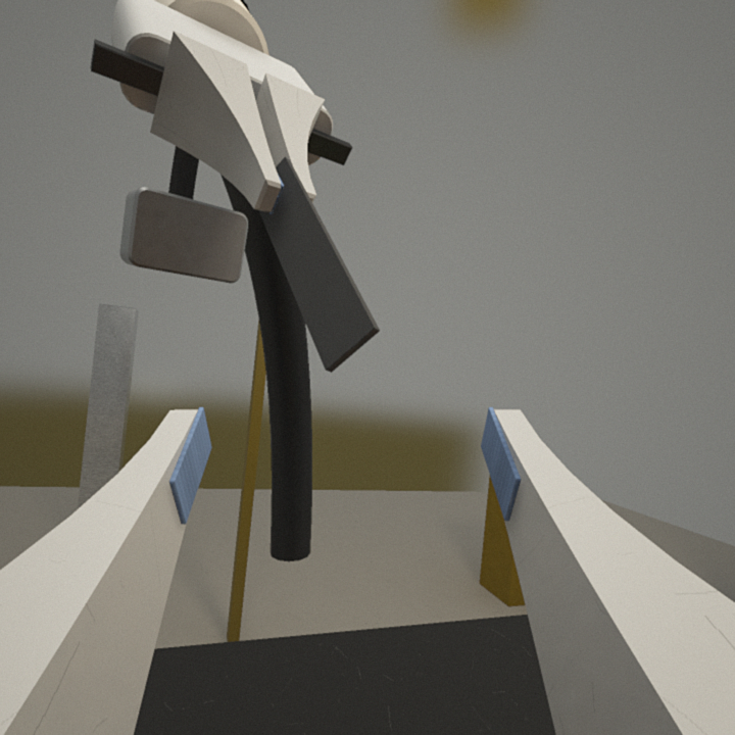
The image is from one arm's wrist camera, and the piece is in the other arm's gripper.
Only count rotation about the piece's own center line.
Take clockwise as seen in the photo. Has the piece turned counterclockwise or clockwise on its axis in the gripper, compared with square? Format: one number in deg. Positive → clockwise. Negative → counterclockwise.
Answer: 20
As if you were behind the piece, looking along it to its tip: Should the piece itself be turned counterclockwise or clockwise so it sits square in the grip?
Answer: Clockwise
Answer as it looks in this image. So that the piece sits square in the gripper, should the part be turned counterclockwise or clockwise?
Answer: Counterclockwise
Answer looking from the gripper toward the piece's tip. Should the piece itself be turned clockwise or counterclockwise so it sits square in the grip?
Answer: Clockwise
